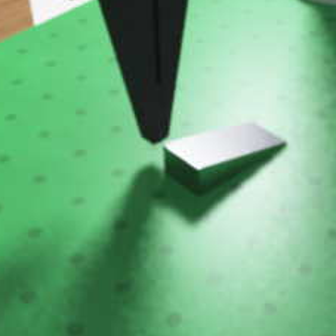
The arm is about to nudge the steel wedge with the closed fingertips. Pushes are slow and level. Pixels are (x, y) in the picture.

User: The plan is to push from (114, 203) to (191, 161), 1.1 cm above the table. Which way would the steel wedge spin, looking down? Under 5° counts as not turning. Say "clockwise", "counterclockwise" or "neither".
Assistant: neither
